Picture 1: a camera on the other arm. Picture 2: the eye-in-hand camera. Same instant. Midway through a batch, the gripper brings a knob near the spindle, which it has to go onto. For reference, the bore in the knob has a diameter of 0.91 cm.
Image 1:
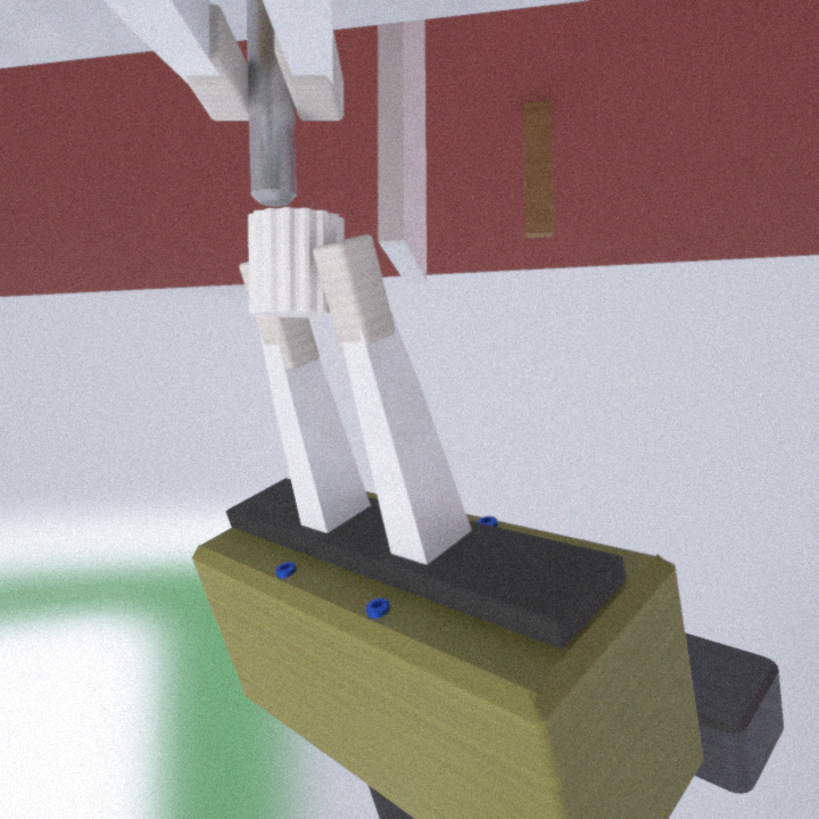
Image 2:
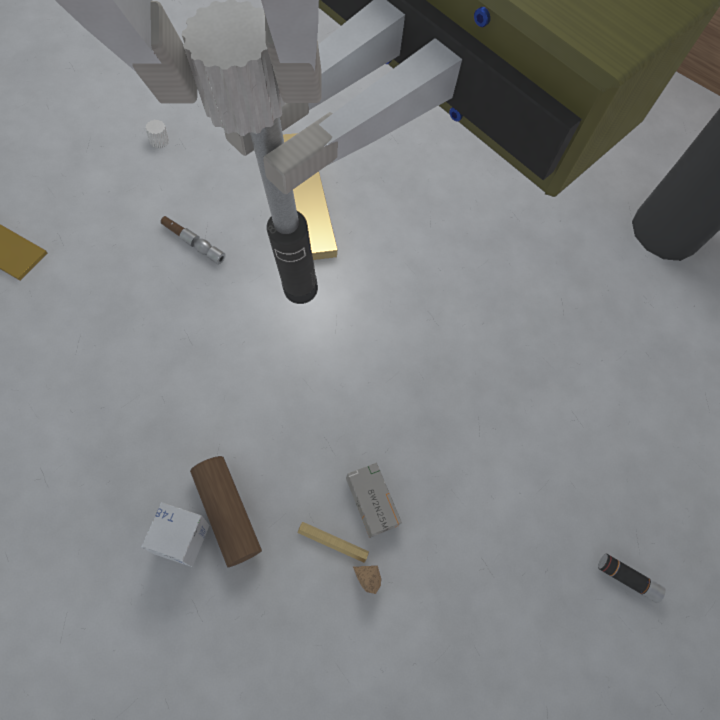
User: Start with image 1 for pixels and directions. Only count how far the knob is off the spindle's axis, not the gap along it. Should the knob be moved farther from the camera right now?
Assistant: No

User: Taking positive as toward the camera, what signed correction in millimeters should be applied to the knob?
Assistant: +5 mm

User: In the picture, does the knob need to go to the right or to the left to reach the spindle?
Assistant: It needs to go to the left.
